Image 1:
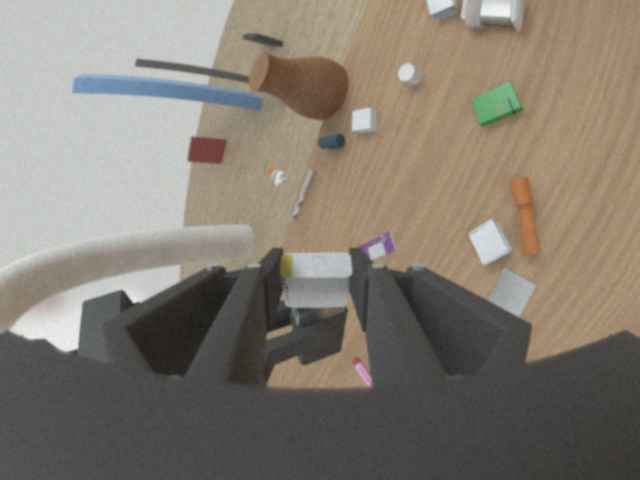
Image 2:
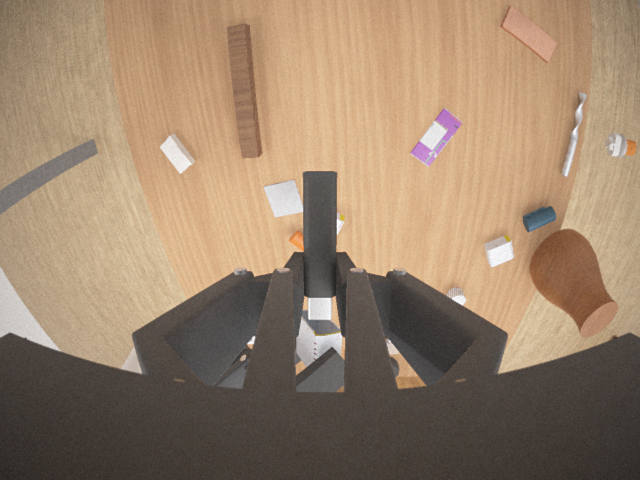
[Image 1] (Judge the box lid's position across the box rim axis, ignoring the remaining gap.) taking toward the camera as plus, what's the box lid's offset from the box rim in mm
+1.6 mm

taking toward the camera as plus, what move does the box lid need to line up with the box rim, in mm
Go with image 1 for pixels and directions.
-1.6 mm

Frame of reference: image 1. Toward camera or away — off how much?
1.6 mm toward the camera.

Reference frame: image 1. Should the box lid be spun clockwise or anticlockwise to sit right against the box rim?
anticlockwise

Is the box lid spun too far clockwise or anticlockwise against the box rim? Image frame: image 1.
clockwise

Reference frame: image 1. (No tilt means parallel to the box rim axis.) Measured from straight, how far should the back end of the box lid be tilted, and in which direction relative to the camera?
2°, away from the camera

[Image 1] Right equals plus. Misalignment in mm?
-1.3 mm

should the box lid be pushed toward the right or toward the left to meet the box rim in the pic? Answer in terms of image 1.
toward the right
